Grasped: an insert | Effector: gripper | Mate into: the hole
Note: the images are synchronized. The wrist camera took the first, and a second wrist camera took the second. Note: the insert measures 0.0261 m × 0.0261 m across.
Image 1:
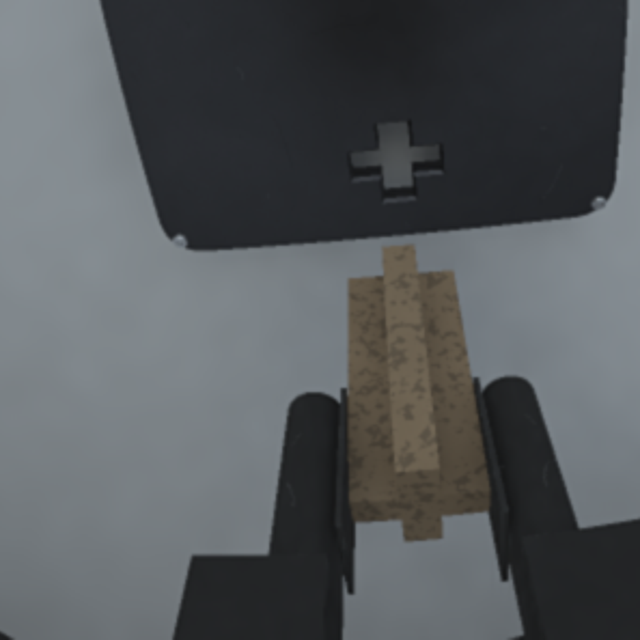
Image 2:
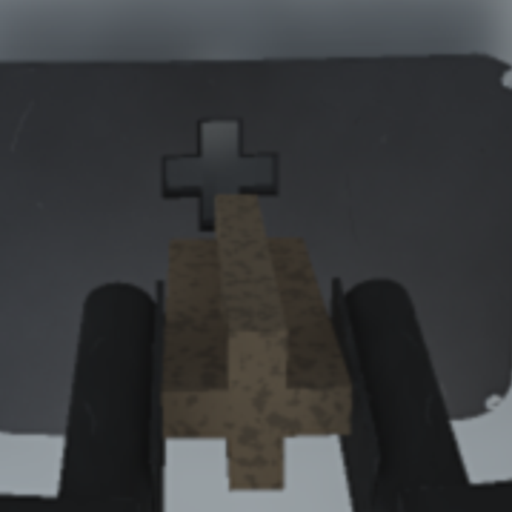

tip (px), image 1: [401, 286]
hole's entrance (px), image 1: [396, 163]
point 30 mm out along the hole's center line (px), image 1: [401, 221]
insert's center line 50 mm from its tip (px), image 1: [415, 449]
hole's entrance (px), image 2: [220, 176]
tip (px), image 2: [236, 256]
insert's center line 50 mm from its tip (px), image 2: [251, 369]
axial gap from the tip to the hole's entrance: 57.2 mm
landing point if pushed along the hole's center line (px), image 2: [226, 177]
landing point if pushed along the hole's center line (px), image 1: [391, 162]

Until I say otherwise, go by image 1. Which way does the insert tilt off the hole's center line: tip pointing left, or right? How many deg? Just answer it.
0 degrees

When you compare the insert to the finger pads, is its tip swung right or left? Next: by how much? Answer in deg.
0 degrees
